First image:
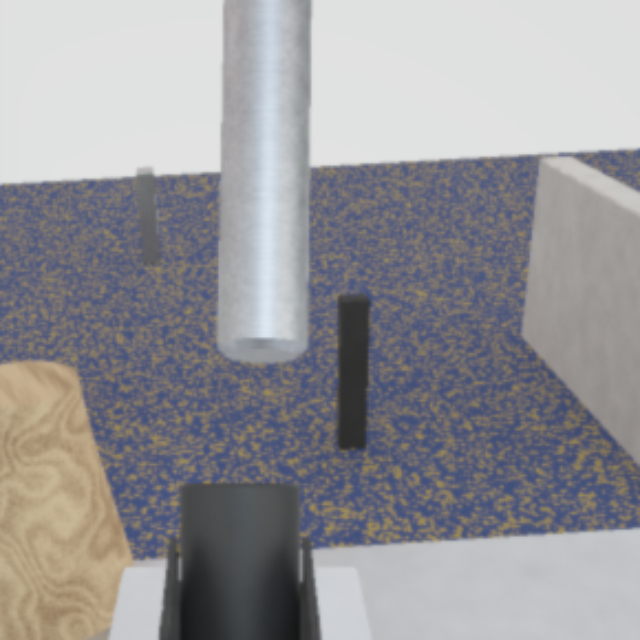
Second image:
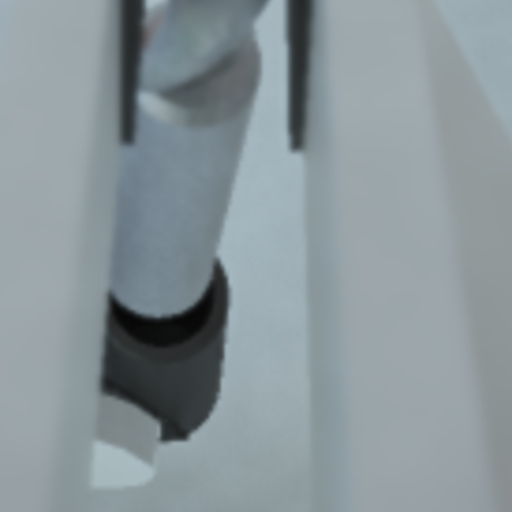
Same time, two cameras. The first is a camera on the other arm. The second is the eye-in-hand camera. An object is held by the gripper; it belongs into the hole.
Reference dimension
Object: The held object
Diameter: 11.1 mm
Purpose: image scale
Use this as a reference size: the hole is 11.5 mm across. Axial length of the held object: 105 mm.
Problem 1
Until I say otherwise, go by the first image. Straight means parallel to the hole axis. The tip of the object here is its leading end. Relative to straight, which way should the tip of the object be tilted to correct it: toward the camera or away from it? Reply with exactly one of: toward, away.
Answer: away

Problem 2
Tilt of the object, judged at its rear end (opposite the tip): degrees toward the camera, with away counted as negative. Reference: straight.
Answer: -3°

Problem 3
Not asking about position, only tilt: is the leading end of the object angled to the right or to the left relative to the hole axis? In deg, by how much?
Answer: 1 degree left

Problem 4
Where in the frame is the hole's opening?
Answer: (239, 483)

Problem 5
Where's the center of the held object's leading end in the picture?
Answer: (262, 356)

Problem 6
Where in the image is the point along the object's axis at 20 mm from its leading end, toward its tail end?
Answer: (264, 196)

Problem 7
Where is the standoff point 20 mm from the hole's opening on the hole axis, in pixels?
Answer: (239, 320)

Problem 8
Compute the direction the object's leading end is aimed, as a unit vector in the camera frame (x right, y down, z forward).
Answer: [-0.02, 1.00, -0.07]

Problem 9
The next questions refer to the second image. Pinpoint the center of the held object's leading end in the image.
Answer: (156, 263)

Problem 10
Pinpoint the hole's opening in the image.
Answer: (161, 292)

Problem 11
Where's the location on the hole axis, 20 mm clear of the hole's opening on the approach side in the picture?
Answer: (163, 219)

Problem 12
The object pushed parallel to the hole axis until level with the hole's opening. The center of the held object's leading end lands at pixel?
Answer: (156, 317)

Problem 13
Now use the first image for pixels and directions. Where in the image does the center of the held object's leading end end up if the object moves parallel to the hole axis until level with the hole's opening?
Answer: (262, 483)

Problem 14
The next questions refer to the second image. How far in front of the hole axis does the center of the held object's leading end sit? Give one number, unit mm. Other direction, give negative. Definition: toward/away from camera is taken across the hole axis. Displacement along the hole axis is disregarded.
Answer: 2.7

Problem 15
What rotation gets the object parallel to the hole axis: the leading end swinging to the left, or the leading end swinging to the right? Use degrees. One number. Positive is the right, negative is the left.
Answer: 3

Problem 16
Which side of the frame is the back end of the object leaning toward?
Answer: Right
